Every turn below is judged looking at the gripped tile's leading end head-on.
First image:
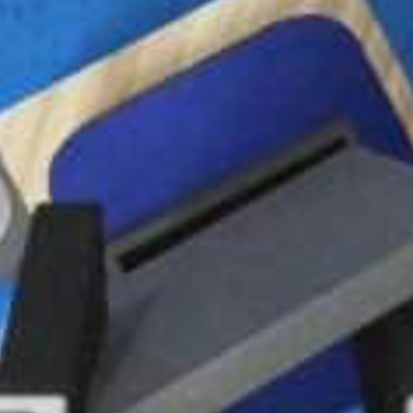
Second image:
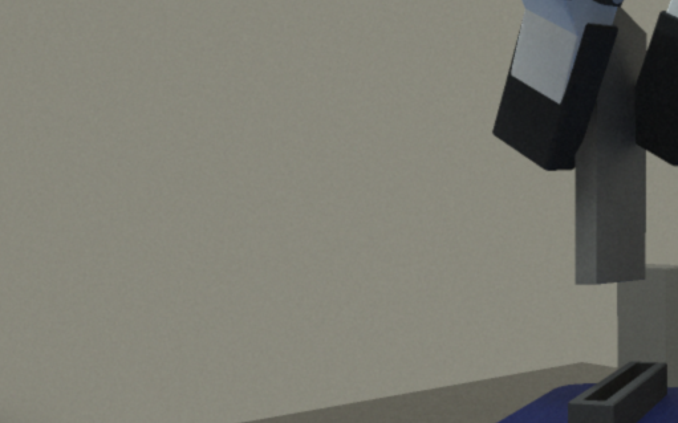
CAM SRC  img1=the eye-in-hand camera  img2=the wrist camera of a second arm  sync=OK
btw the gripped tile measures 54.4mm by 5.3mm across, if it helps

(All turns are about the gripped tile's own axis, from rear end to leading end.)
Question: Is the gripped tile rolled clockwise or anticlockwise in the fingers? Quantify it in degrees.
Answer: 29° clockwise
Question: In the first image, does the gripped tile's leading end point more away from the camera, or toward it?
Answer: away
